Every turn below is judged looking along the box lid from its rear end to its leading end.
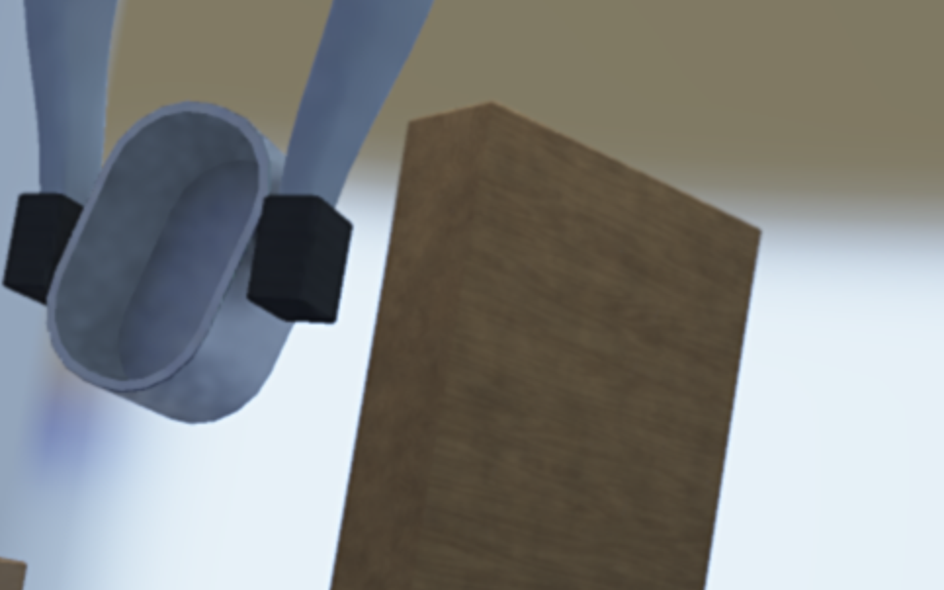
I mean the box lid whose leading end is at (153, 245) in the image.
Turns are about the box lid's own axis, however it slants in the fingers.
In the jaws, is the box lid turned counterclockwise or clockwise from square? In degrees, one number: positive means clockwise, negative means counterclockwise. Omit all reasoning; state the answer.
-16

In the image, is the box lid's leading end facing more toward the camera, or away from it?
toward

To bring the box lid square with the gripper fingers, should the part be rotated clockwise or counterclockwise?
clockwise
